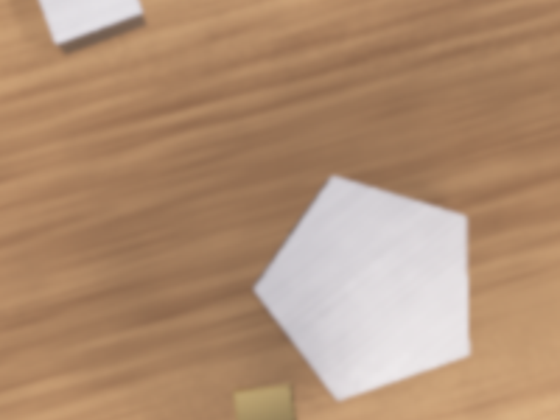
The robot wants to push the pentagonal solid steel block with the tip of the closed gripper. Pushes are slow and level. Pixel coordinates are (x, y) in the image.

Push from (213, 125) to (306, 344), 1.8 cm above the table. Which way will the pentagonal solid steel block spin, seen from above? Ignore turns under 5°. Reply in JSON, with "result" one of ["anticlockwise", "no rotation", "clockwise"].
{"result": "anticlockwise"}
